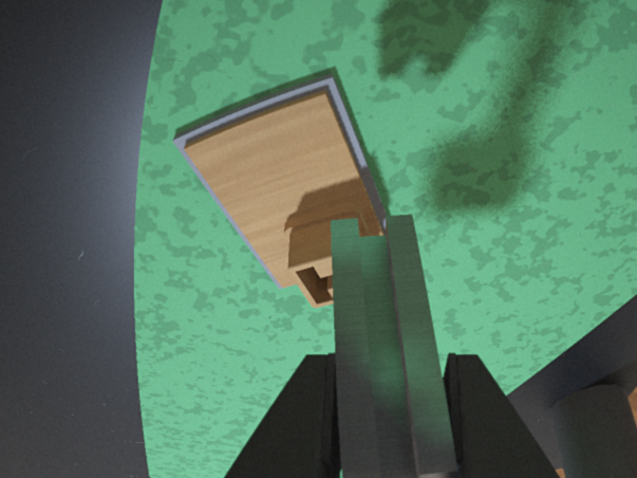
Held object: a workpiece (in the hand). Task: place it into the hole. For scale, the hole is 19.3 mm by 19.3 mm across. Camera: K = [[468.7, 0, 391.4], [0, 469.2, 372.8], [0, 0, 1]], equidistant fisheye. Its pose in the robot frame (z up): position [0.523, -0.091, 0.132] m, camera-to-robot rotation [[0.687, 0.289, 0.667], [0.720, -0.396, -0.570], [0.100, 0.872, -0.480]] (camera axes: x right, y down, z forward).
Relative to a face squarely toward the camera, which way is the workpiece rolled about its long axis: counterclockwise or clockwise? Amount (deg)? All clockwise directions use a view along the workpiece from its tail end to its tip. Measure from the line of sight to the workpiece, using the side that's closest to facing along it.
Clockwise, 2 degrees
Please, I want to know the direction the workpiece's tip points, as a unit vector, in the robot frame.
[0.00, 0.00, -1.00]
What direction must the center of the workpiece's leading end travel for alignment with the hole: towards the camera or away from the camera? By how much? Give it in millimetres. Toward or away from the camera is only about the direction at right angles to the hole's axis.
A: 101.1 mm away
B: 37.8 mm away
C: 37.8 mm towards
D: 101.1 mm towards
B
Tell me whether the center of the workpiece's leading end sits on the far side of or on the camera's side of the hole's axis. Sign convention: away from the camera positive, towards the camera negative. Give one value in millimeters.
-37.8
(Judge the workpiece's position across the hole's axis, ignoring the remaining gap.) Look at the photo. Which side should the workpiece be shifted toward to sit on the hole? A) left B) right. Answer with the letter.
A
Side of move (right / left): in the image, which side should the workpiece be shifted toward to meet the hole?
Left
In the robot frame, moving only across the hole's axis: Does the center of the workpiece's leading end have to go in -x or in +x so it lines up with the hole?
+x
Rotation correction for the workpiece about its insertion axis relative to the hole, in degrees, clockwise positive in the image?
-14
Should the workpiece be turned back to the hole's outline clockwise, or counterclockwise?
counterclockwise
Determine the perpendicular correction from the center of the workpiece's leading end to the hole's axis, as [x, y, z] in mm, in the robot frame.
[18.0, -35.4, 0.0]
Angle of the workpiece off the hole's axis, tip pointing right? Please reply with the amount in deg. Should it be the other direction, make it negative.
0
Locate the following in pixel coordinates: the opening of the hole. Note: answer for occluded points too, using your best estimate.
(332, 281)
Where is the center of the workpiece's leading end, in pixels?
(372, 245)
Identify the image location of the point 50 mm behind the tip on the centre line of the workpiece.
(393, 436)
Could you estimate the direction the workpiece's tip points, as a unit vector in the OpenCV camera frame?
[-0.10, -0.87, 0.48]
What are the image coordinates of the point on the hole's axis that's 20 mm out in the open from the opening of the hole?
(334, 330)
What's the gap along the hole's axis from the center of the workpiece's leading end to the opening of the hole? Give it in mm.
21.2 mm
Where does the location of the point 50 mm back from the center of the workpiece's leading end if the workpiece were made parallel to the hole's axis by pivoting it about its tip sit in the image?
(393, 436)
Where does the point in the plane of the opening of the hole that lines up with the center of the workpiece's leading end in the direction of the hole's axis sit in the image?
(367, 191)
